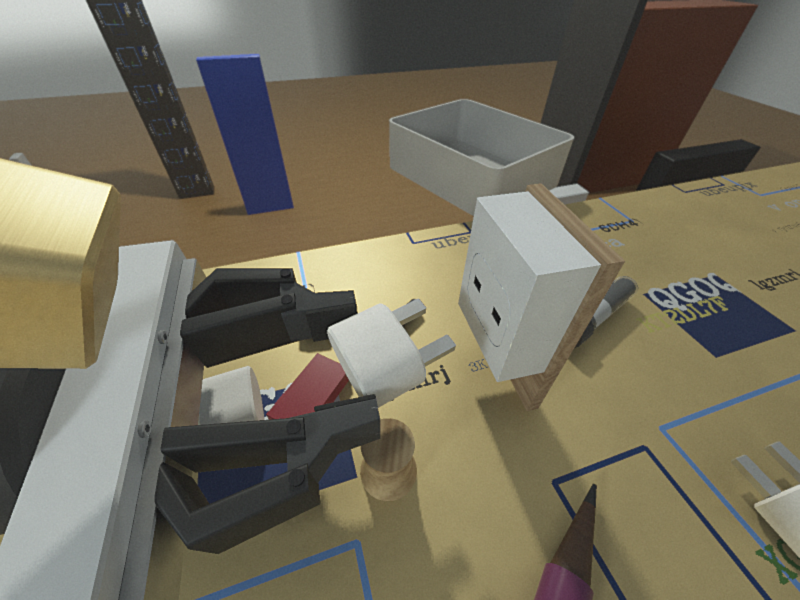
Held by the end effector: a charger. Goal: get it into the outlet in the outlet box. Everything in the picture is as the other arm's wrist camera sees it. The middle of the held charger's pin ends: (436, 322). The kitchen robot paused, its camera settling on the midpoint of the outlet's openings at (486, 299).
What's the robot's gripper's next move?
Swing the charger's tail end 16° up in the image and 8° away from the camera, pivoting on its leading end. Roll it 7° counterclockwise, as seen from its tail end. Move the charger 6.6 mm up in the image and 8.1 mm away from the camera. Then guide it straight in.
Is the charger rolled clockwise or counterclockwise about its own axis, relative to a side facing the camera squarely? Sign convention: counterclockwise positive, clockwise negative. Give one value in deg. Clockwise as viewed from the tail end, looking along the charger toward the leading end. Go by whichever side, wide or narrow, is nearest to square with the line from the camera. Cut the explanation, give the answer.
27
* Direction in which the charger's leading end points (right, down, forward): [0.86, -0.41, 0.31]
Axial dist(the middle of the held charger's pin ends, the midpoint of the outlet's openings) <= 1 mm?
No
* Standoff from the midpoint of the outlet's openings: 27.8 mm
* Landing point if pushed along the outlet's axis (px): (496, 312)
